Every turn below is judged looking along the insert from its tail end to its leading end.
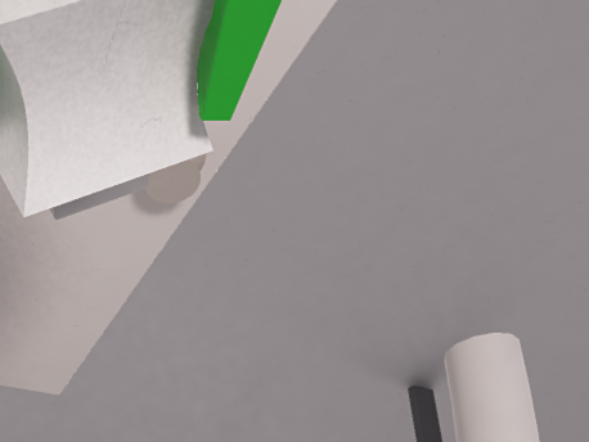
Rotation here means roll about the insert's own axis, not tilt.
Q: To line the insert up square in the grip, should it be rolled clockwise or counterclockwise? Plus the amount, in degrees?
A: 25° clockwise

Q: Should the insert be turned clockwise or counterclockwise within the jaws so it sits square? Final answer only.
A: clockwise
